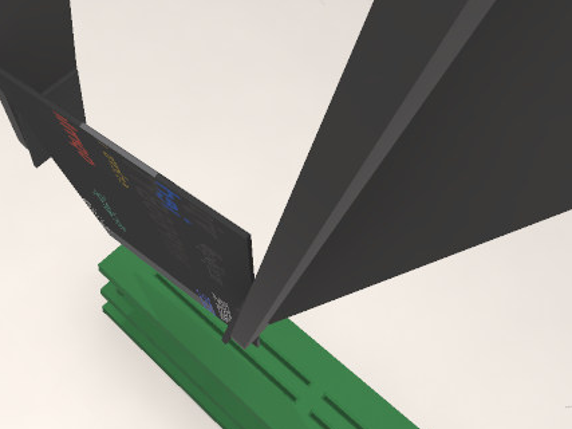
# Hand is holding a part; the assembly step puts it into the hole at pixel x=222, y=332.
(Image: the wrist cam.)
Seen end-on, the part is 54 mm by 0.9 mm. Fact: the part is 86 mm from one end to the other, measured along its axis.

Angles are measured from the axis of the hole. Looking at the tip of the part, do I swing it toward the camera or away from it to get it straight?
Toward
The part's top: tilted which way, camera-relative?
Toward the camera.
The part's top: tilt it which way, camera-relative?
Away from the camera.
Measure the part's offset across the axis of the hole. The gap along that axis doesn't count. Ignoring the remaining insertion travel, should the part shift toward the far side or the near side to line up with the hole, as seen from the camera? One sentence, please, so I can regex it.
It should shift toward the near side.
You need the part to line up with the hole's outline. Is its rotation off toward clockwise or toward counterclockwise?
It's off toward counterclockwise.
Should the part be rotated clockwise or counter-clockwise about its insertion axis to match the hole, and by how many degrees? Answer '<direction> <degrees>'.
clockwise 4
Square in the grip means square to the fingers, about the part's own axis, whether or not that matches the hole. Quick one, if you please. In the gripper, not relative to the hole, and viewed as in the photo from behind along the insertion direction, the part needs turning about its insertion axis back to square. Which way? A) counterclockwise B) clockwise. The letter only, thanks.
B
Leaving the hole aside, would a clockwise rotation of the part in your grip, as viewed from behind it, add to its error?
No
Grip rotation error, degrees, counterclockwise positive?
+5°
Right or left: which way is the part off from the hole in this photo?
It's off to the left.
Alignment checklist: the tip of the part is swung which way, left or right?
right
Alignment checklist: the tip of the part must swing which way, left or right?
left
